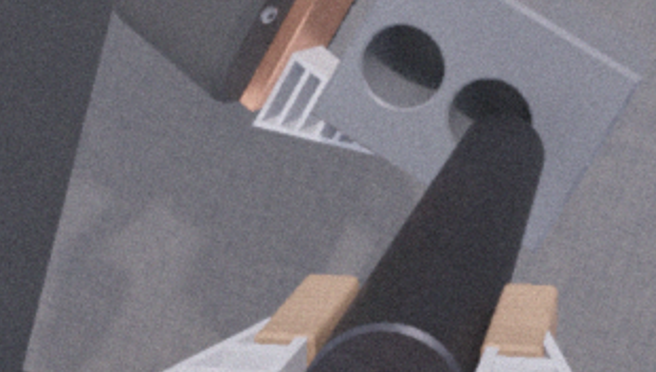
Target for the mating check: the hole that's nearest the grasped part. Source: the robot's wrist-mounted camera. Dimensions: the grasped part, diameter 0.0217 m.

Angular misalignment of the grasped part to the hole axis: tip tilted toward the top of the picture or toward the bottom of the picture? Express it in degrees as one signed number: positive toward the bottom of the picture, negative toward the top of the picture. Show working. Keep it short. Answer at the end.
Tip at [501, 156]
50 mm back along its center line: [460, 244]
If it were straight, that would be at [434, 269]
The difference has a component of 25.5 px toward the top of the picture
At about 5.2 px/mm, that's 25.5 / 5.2 = 4.9 mm
Its rear end leans asin(4.9 / 50) = 6° that way, so its tip points toward the bottom of the picture
So: 6
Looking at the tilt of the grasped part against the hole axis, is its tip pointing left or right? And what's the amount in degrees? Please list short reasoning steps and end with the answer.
Tip at [501, 156]
50 mm back along its center line: [460, 244]
If it were straight, that would be at [434, 269]
The difference has a component of 25.5 px right
At about 5.28 px/mm, that's 25.5 / 5.28 = 4.8 mm
Its rear end leans asin(4.8 / 50) = 6° that way, so its tip points left
So: left, 6 degrees
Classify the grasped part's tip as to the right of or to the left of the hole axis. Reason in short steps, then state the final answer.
Tip at [501, 156], hole at [489, 121]
Gap along the axis ≈ 7.2 mm
Pushed straight in, it lands at [507, 145]
Its miss has a component of 18.7 px right
Scale that way ≈ 3.81 px/mm
Offset = 18.7 / 3.81 = 4.9 mm
So: right
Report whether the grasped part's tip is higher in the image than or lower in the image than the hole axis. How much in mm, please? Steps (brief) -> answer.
Tip at [501, 156], hole at [489, 121]
Gap along the axis ≈ 7.2 mm
Pushed straight in, it lands at [507, 145]
Its miss has a component of 23.0 px toward the bottom of the picture
Scale that way ≈ 3.78 px/mm
Offset = 23.0 / 3.78 = 6.1 mm
So: lower, 6.1 mm
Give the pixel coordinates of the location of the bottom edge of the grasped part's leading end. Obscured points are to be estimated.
[500, 200]
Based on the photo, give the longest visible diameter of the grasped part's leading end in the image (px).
88 px
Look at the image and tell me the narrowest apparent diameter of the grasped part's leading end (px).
86 px
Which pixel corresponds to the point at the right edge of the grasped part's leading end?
[544, 157]
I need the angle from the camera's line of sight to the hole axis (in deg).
25 degrees
